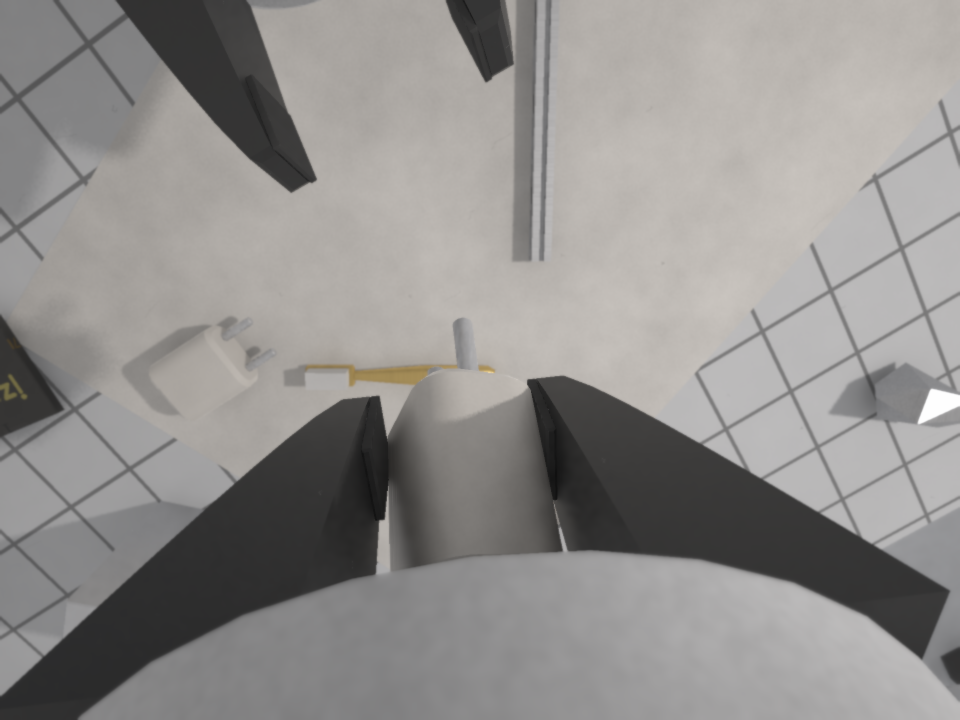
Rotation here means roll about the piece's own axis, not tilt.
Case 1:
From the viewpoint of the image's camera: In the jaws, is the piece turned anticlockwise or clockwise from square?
Clockwise

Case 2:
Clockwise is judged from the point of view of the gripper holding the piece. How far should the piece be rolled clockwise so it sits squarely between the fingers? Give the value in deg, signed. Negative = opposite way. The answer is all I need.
-22.7
